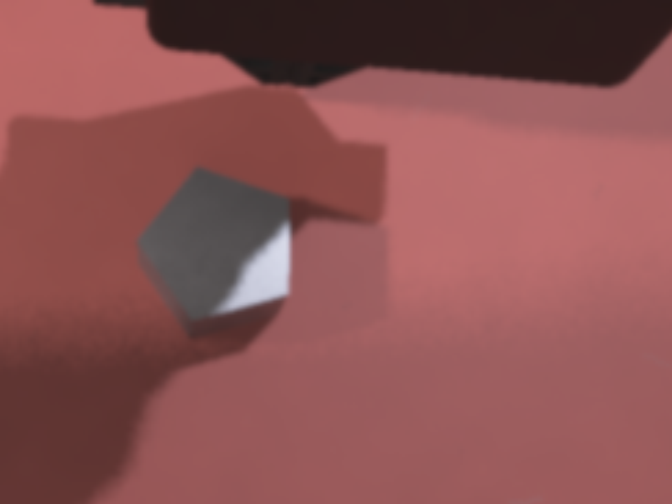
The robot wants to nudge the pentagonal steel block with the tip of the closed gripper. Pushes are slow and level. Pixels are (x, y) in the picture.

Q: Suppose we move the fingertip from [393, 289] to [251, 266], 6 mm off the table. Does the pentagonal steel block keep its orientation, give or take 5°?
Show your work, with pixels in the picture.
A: In the picture, it goes mostly left.
The center of mass is at [218, 255]. Projected to the push's height, it's at [217, 261].
The push's line passes through the center of mass.
Pushing left, through the center of mass, slides it with almost no turn.
Answer: Yes
